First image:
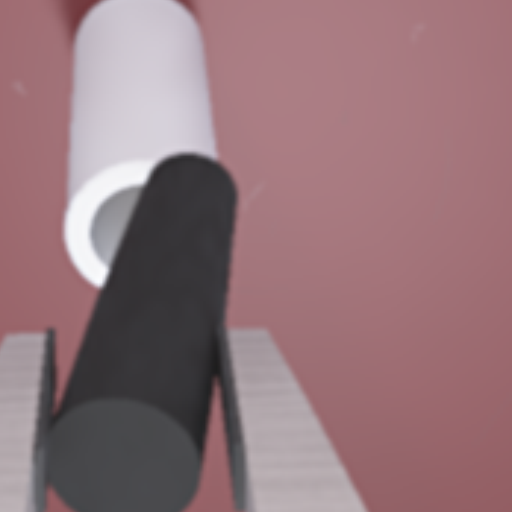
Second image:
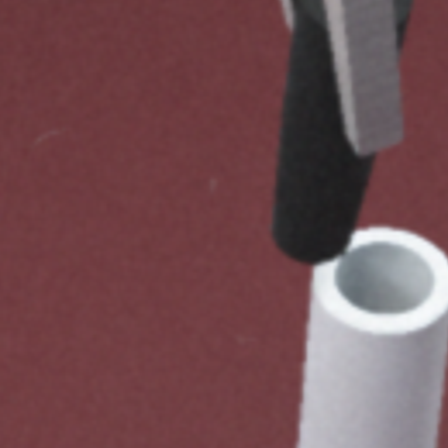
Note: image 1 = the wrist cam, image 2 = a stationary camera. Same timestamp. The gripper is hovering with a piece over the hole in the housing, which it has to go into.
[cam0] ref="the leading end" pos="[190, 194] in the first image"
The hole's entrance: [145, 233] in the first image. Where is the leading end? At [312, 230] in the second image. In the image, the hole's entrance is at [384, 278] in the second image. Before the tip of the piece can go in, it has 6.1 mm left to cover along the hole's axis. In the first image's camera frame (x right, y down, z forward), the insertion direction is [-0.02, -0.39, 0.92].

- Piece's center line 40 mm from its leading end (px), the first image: [132, 422]
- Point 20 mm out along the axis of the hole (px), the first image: [148, 335]
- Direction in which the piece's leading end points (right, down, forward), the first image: [0.14, -0.38, 0.91]
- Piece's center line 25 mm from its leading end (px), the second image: [335, 105]
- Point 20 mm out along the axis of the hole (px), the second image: [396, 160]
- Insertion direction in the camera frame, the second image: [-0.01, 0.68, 0.73]
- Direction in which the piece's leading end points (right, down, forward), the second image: [-0.05, 0.56, 0.83]
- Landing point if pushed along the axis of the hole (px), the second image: [309, 266]
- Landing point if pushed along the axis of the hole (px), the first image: [188, 167]
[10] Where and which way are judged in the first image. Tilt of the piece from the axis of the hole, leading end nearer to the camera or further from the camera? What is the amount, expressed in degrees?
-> Further, 1°
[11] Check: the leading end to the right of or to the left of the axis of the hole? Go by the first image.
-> Right
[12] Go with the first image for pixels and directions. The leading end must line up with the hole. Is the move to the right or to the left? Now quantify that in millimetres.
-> Left, 5.0 mm
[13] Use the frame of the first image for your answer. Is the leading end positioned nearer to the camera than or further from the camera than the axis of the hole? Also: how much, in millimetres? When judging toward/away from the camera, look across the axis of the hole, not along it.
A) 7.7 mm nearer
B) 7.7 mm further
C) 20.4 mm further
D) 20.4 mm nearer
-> A
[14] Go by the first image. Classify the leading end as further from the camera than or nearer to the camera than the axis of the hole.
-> Nearer
